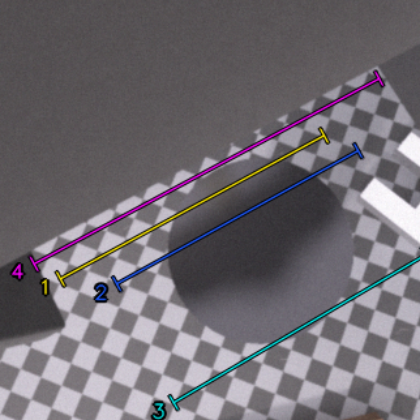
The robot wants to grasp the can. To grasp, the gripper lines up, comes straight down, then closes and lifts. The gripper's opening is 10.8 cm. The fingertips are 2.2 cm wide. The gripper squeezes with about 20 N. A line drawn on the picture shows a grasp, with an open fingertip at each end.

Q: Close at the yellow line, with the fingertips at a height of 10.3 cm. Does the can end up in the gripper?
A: No
